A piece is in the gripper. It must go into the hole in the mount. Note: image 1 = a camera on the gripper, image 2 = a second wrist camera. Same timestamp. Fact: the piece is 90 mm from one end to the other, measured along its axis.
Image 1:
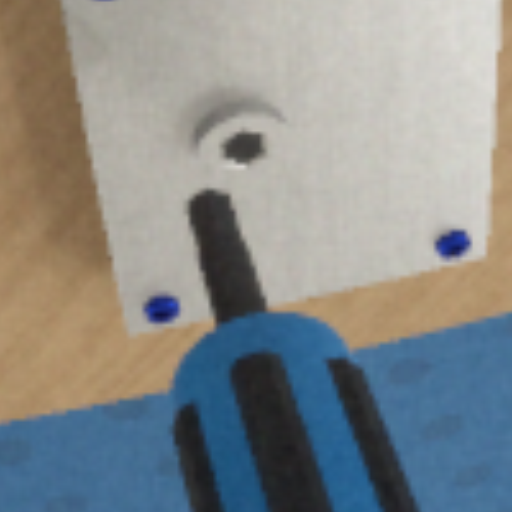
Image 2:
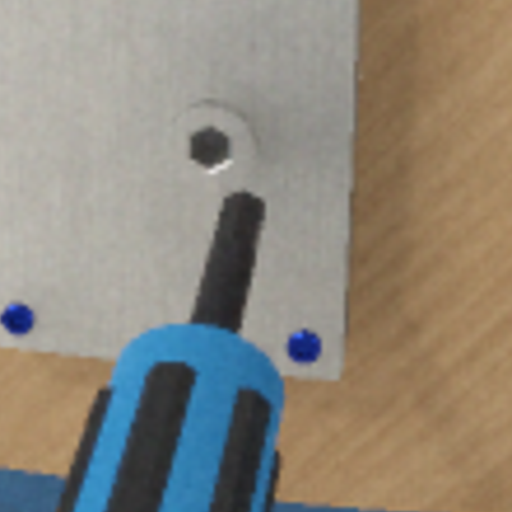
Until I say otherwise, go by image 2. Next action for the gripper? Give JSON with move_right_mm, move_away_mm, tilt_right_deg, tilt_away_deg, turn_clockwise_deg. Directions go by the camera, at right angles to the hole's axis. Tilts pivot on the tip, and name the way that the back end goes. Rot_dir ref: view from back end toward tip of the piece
{"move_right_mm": -7.2, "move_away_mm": -0.6, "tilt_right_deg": -5, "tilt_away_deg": -12, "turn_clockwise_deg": 0}
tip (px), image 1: [208, 206]
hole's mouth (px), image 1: [244, 150]
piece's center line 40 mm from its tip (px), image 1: [276, 426]
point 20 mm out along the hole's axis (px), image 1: [280, 268]
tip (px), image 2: [244, 206]
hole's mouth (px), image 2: [209, 149]
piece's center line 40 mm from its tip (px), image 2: [187, 431]
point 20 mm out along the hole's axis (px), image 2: [180, 211]
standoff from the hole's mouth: 10.7 mm
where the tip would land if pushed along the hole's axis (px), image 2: [256, 173]
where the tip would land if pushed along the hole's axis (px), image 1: [191, 144]
